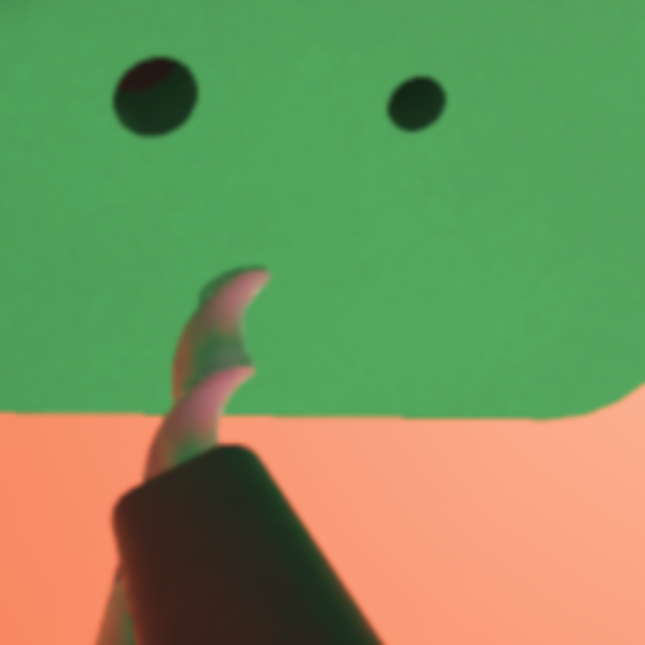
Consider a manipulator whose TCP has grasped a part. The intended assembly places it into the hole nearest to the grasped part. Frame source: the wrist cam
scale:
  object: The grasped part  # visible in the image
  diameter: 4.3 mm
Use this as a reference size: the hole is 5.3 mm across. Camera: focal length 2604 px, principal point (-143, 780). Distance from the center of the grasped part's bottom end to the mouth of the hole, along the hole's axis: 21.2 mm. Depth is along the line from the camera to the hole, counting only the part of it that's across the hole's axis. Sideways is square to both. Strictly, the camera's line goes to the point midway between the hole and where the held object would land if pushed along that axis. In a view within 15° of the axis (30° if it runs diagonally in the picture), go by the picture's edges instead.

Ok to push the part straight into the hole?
No. Tilt the part's tail end 16° to the right and 8° further from the camera, pivoting on its leading end. Move the part 2 mm nearer to the camera. Then push it straight in.
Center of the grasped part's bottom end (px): (233, 286)
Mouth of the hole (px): (155, 97)
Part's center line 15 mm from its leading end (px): (199, 423)
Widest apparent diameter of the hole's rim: 89 px
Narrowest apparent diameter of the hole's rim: 78 px
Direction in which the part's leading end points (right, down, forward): [0.22, -0.61, 0.76]
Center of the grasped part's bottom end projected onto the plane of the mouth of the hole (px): (165, 117)
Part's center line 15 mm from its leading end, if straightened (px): (291, 431)
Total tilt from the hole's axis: 18°
